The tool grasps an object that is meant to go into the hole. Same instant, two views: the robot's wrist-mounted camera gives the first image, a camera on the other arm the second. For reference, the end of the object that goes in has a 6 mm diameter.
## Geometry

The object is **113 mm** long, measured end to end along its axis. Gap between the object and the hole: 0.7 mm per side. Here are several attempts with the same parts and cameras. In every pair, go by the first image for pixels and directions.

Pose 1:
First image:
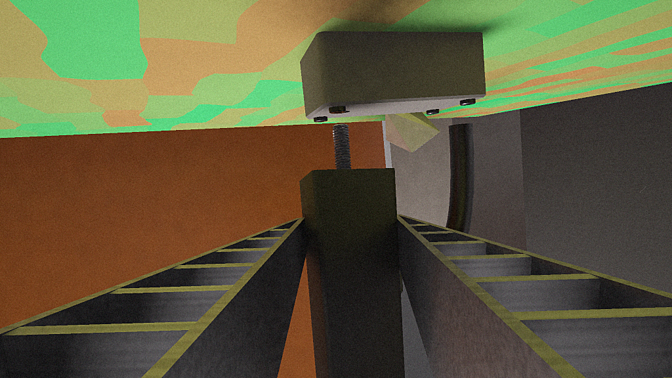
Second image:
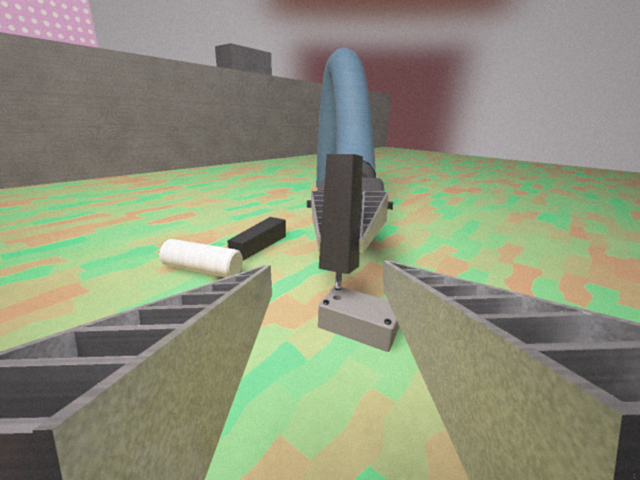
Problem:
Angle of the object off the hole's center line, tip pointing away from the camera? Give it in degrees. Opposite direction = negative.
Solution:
+11
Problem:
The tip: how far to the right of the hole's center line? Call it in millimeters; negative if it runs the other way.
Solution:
-0.4
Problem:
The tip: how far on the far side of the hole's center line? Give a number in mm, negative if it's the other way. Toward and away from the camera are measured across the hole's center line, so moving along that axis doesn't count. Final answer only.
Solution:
-7.8
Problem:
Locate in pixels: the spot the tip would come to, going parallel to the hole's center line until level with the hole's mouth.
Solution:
x=338, y=109
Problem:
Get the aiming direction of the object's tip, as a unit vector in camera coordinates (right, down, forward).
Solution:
[-0.07, -0.99, 0.10]
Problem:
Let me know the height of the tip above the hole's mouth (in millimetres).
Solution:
5.8

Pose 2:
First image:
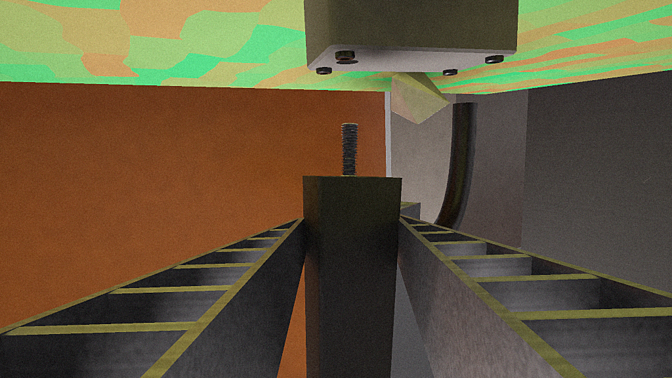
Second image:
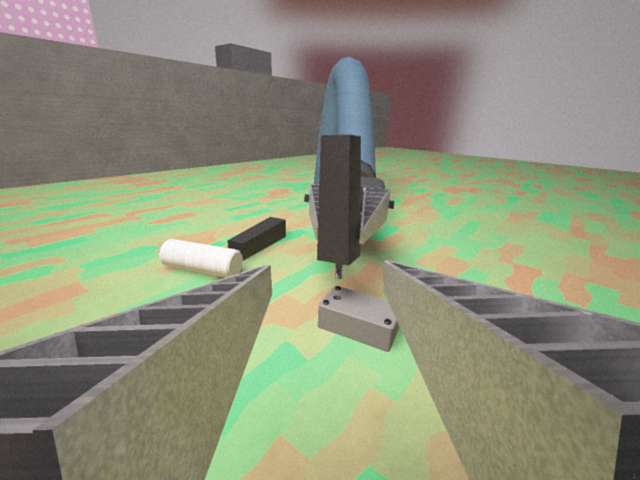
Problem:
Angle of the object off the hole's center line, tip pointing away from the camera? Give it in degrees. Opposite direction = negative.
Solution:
+7
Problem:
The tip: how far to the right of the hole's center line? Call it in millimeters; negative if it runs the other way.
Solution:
+0.1
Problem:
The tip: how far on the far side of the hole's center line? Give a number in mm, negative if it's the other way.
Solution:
+1.6
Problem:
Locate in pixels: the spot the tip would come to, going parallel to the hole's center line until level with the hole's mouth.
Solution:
x=347, y=63
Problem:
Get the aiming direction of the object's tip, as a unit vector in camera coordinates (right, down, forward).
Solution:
[0.02, -1.00, -0.05]
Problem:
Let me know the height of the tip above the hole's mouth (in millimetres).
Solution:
20.2

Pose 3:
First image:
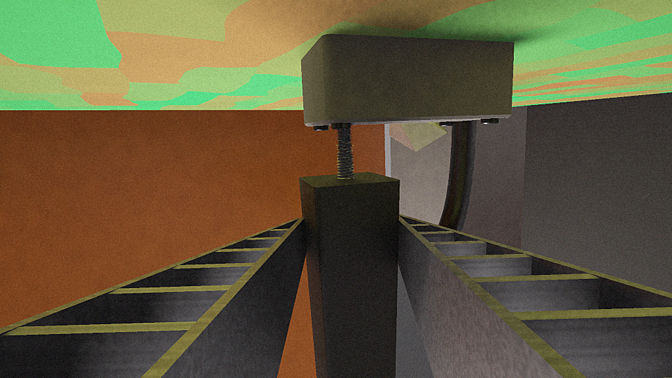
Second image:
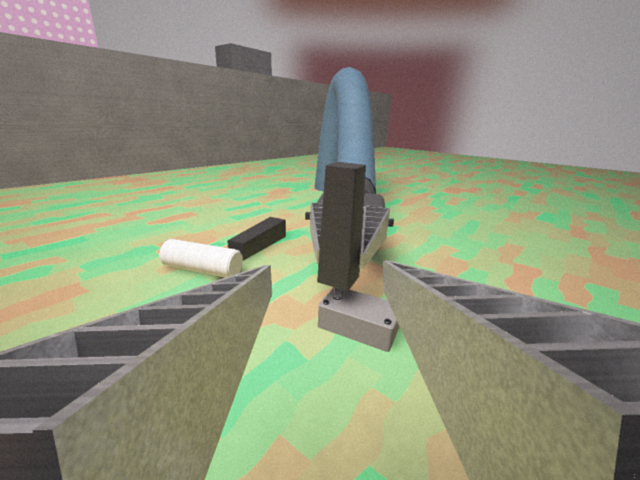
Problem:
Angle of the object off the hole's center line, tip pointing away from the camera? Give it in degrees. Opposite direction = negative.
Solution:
0
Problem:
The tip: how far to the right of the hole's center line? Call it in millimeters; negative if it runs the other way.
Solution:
0.0
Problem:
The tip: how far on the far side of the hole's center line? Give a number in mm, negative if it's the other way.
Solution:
-0.5
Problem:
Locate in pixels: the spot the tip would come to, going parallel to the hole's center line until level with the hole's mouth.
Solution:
x=343, y=124
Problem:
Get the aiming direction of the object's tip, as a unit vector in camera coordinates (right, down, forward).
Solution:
[-0.04, -0.99, -0.16]
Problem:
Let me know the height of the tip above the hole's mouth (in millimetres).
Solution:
0.1

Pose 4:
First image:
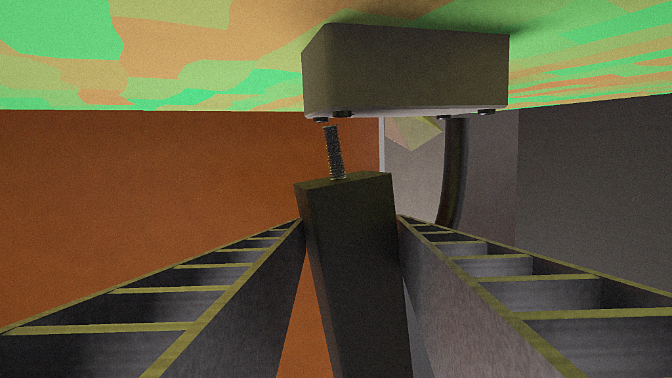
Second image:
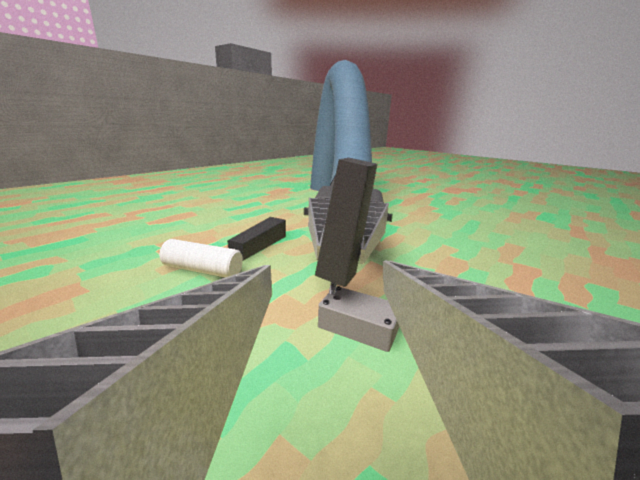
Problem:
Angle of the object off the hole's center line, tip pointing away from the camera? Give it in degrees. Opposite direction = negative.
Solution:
+1
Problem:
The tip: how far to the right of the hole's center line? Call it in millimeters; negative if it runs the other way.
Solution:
-4.9
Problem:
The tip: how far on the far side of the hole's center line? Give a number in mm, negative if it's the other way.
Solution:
-1.4
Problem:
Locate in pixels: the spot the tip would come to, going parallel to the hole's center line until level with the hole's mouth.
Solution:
x=329, y=114
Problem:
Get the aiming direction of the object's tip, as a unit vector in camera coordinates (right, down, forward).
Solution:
[-0.16, -0.98, -0.13]
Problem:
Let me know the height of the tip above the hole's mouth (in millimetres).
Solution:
3.6
